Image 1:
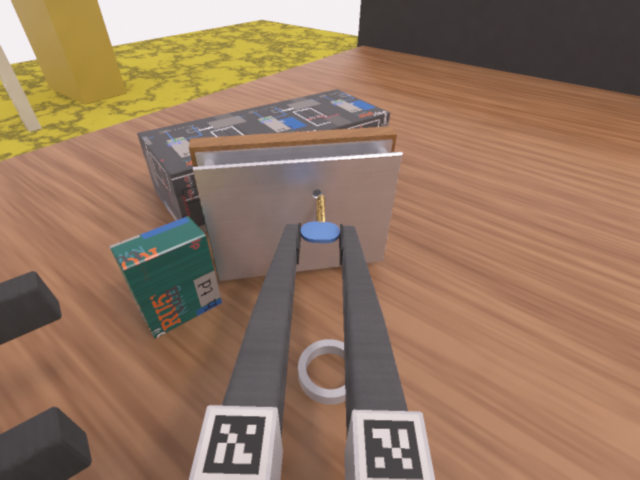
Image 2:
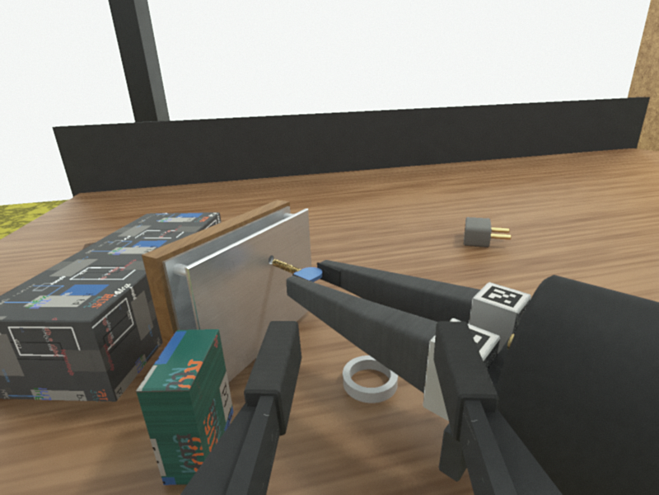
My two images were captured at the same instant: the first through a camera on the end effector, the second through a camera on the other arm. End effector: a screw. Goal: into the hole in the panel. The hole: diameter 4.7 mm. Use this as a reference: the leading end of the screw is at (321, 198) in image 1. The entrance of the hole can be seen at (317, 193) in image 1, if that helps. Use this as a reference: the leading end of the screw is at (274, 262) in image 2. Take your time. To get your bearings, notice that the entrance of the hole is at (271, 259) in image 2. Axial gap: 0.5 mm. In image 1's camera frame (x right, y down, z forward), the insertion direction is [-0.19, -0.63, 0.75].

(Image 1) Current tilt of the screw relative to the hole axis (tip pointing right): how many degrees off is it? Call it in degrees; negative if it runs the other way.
12

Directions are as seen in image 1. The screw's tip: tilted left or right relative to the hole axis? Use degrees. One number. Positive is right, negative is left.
12

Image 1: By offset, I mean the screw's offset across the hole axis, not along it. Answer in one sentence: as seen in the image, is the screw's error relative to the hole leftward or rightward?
Its error is rightward.

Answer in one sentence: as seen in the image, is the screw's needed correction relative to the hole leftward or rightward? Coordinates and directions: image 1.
Its needed correction is leftward.

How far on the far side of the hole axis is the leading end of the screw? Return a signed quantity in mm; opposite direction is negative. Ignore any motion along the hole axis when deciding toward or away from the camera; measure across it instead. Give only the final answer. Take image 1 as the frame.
3.0

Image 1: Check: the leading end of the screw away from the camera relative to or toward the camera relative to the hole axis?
away
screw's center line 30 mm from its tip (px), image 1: (320, 238)
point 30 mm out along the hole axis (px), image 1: (330, 231)
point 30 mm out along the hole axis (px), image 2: (317, 269)
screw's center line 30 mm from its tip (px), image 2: (313, 278)
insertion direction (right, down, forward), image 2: [-0.87, -0.15, 0.47]
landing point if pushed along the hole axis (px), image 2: (273, 262)
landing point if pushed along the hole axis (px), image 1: (321, 197)

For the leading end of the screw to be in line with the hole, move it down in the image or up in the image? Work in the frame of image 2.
up

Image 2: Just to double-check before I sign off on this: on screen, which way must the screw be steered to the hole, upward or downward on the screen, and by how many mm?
Upward, 1.2 mm
